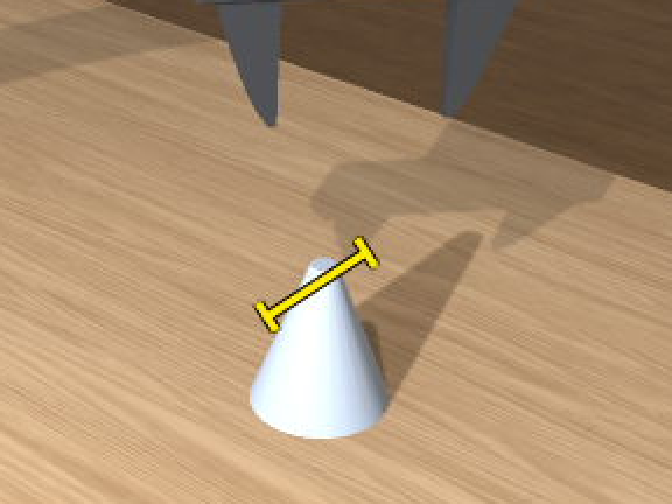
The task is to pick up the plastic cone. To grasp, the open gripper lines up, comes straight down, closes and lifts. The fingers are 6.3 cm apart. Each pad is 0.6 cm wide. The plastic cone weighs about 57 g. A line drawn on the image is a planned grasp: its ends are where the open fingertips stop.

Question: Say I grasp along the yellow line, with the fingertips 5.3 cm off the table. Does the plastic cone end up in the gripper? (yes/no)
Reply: yes
